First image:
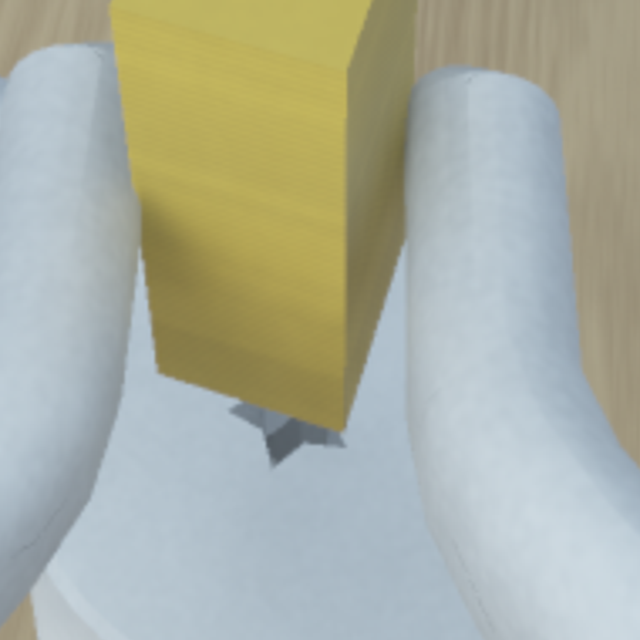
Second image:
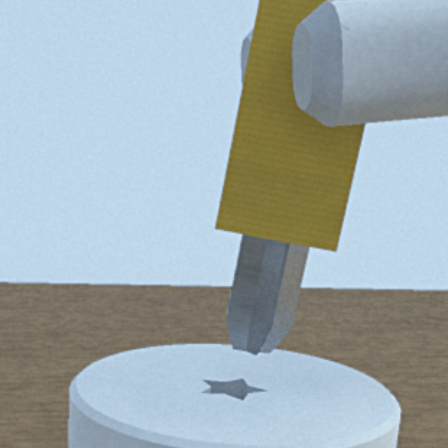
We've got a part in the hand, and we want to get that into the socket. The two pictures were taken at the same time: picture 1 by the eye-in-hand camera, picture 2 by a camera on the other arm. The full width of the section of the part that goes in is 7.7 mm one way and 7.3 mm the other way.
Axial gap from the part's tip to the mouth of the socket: 4.6 mm
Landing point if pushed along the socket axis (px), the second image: (246, 388)

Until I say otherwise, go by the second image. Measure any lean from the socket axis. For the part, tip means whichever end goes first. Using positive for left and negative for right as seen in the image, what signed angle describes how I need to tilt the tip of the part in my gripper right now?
-7°

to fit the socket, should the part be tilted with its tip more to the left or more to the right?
right
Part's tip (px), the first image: (287, 396)
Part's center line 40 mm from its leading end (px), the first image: (275, 54)
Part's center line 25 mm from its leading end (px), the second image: (298, 118)
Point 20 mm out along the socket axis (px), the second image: (244, 208)

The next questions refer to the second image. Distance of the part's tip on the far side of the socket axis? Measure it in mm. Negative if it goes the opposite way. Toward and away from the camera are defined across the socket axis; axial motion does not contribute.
+0.2
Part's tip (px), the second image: (249, 349)
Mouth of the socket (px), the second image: (231, 388)

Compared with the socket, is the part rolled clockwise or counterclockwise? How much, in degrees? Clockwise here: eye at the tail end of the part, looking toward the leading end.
0°
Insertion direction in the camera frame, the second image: [-0.05, 0.95, 0.32]
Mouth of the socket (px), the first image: (292, 411)
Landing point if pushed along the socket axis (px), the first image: (286, 435)
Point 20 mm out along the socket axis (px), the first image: (297, 231)

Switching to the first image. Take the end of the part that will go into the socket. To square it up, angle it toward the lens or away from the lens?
Toward the lens

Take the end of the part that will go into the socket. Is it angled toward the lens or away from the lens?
Away from the lens
